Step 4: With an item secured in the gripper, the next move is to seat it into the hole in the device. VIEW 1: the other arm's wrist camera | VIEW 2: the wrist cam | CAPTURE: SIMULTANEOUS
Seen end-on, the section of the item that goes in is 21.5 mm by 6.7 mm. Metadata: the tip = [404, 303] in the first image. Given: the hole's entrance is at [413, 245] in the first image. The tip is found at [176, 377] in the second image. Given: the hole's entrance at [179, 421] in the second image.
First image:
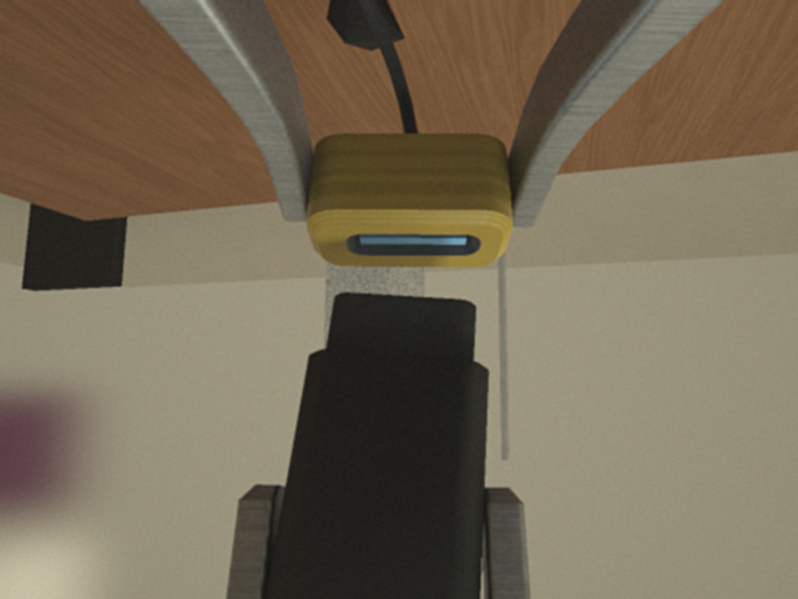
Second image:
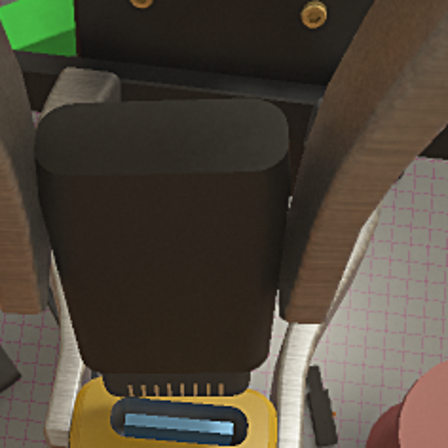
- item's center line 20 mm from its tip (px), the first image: [390, 438]
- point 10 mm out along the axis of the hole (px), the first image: [412, 301]
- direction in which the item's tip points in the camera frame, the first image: [0.10, -0.91, 0.40]
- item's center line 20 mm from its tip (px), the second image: [171, 298]
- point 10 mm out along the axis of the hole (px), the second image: [183, 391]
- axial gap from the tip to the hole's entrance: 11.1 mm
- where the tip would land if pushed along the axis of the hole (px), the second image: [172, 411]
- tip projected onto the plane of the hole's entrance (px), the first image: [405, 240]
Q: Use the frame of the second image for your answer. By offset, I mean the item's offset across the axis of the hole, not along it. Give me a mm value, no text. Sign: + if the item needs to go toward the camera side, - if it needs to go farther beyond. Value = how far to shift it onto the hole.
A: 1.7
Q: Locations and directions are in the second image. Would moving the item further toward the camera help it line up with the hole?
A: Yes
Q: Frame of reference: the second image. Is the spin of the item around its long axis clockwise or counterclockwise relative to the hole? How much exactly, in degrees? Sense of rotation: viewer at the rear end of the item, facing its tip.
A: 4 degrees counterclockwise
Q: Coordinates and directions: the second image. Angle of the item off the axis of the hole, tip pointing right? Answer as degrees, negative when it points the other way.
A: 5
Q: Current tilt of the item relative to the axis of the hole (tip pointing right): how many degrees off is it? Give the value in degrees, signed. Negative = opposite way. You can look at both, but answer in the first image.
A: 5
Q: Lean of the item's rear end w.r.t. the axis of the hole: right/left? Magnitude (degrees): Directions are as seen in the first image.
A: 5 degrees left
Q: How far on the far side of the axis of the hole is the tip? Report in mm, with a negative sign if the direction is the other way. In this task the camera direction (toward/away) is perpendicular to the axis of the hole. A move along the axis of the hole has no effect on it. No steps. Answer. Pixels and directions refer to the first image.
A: -1.7
